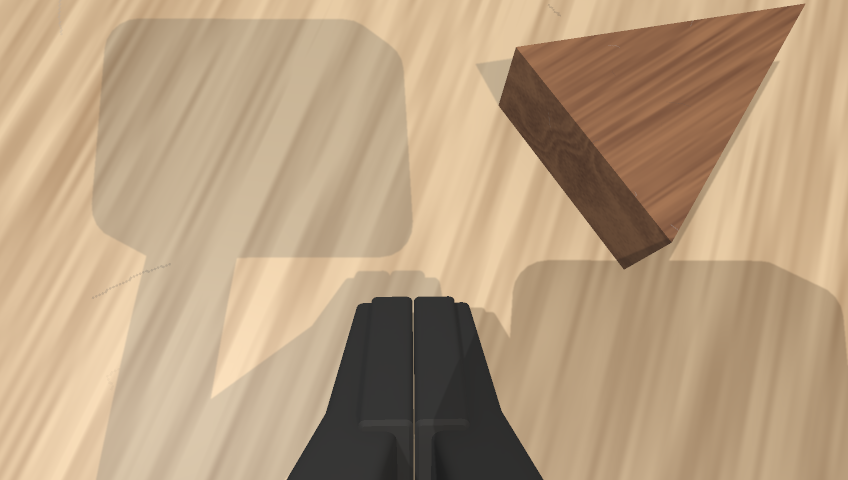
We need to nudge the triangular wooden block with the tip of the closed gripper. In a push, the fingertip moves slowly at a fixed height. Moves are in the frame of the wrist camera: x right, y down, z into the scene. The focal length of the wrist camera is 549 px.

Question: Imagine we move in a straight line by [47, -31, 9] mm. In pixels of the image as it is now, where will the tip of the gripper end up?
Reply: [670, 155]

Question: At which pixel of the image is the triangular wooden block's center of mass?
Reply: [642, 120]

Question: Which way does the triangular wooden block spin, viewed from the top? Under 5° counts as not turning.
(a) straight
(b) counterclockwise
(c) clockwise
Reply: b

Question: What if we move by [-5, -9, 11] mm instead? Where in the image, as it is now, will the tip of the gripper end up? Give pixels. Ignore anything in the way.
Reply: [389, 272]

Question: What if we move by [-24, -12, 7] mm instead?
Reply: [282, 261]
